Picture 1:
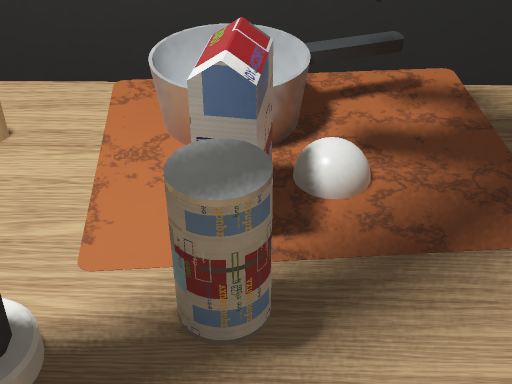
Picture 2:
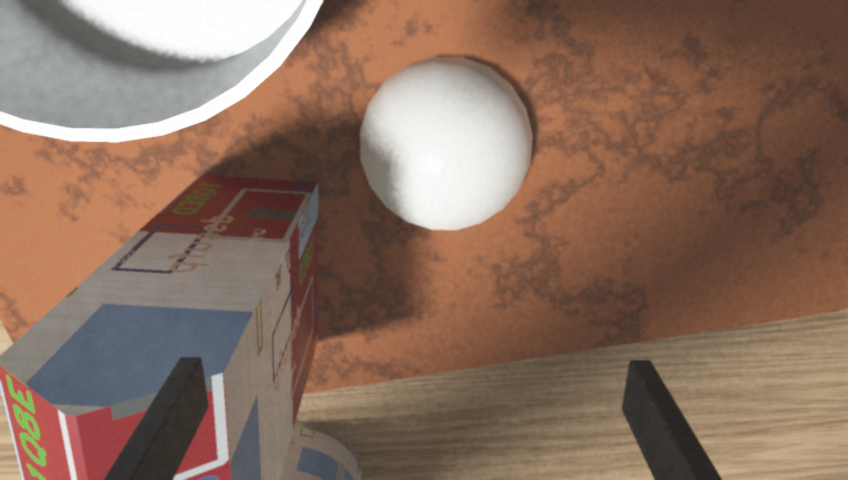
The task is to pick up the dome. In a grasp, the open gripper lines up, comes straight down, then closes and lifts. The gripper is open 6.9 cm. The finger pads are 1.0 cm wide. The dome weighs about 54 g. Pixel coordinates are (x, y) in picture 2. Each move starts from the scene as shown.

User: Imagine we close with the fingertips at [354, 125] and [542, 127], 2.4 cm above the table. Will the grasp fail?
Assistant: Yes

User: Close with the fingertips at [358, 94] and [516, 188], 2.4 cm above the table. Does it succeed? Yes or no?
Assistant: No
